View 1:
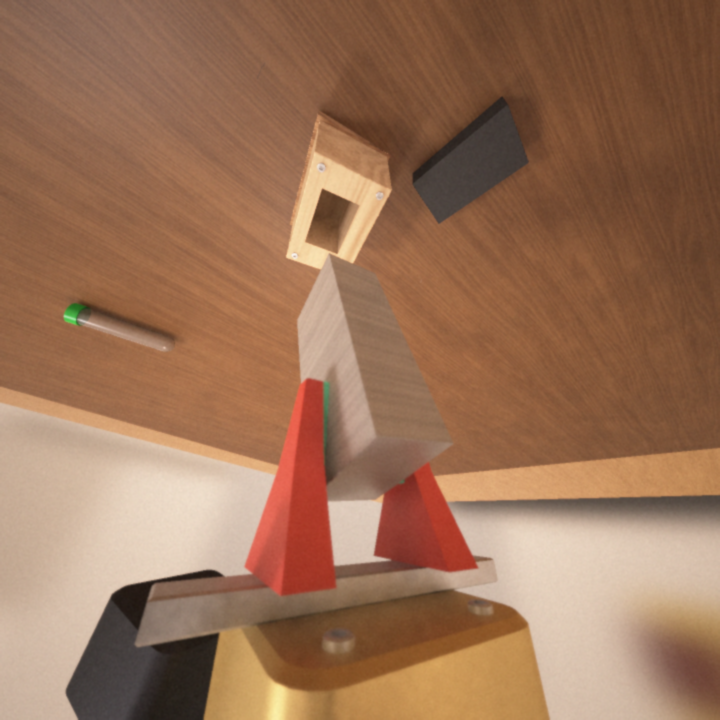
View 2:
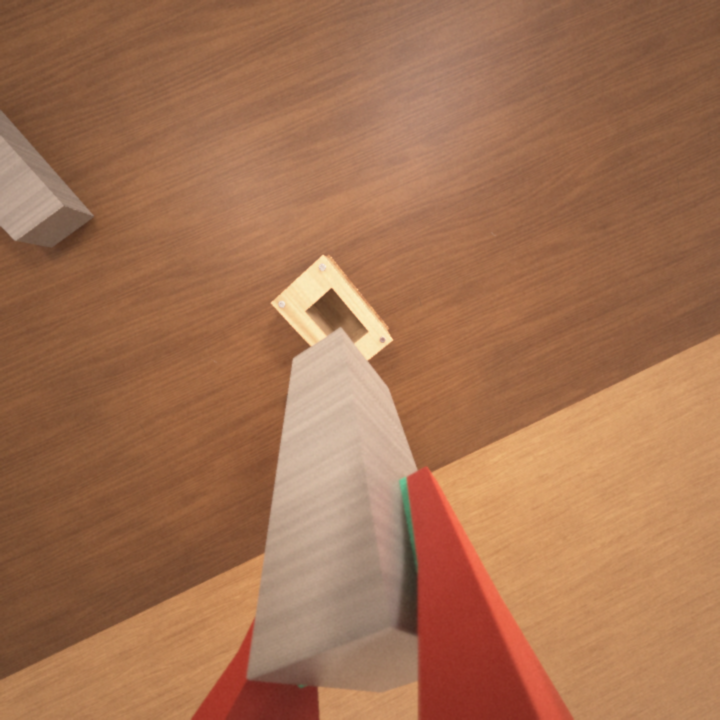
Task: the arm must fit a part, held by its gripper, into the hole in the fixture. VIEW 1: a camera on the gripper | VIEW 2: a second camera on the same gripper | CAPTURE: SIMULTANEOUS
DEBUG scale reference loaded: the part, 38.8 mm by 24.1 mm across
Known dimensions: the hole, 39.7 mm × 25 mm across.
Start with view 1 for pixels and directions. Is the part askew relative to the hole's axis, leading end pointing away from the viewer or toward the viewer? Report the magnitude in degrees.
13° away

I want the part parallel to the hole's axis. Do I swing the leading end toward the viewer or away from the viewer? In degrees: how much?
13° toward

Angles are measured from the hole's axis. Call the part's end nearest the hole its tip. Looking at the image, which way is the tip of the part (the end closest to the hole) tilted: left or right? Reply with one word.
left

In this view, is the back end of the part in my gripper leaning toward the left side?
No

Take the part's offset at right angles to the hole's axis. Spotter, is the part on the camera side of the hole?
Yes

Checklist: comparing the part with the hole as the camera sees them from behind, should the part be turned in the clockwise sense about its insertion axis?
No

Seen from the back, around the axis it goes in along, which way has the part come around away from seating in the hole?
Clockwise
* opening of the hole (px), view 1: [330, 224]
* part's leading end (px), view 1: [334, 297]
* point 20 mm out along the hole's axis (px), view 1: [329, 243]
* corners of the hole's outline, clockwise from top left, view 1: [321, 188], [359, 205], [337, 254], [304, 242]
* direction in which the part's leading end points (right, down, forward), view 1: [-0.19, -0.72, 0.67]
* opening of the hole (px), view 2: [337, 321]
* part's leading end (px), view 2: [343, 373]
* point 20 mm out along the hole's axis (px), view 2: [335, 327]
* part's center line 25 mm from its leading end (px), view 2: [349, 413]
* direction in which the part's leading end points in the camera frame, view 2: [-0.13, -0.53, 0.84]
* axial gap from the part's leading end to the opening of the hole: 76.6 mm
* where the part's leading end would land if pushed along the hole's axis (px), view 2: [347, 335]
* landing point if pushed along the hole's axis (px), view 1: [338, 209]
